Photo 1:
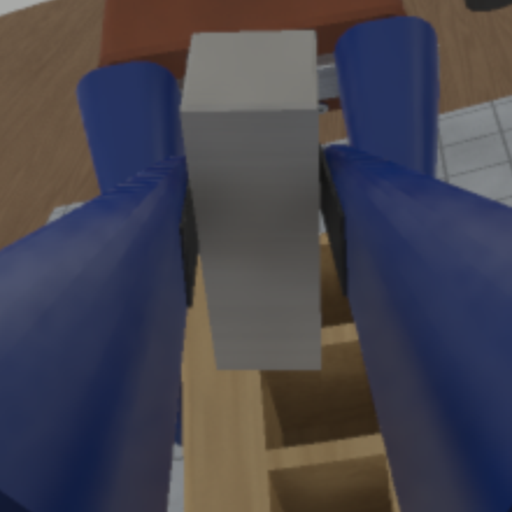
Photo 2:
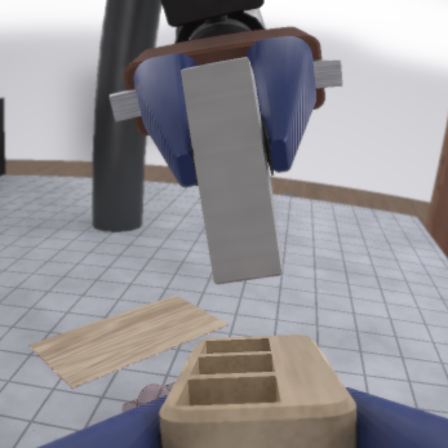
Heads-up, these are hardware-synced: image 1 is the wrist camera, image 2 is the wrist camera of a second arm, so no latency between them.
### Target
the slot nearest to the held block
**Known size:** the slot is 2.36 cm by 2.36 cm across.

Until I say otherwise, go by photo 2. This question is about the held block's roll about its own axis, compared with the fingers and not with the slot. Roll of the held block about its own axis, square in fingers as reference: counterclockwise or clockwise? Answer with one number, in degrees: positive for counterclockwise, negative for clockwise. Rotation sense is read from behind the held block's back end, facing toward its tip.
-5

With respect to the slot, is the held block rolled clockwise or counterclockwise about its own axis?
Clockwise

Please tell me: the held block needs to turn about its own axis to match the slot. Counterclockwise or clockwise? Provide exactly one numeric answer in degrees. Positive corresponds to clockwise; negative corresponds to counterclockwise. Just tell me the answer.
-5

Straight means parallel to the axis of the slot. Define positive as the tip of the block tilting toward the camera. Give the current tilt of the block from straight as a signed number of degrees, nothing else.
-3

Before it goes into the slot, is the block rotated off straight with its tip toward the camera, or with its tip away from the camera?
It's rotated with its tip away from the camera.

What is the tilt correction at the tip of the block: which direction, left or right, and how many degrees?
Left, 6°

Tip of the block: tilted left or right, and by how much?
Right by 6°
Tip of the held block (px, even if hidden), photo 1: (270, 332)
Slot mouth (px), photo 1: (318, 393)
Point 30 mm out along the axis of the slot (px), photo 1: (300, 313)
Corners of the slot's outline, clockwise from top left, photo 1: (258, 354), (366, 338), (382, 433), (265, 450)
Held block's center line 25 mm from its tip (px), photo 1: (263, 242)
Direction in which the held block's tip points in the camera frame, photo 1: [0.07, 0.81, 0.58]
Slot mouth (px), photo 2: (233, 363)
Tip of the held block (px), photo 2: (251, 276)
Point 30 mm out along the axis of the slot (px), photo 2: (228, 262)
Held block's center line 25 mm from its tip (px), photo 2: (237, 191)
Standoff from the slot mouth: 25.7 mm
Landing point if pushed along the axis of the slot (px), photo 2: (254, 362)
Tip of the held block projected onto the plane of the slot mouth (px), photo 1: (288, 398)

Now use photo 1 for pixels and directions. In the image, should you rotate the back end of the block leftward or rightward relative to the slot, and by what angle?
Leftward, 7°
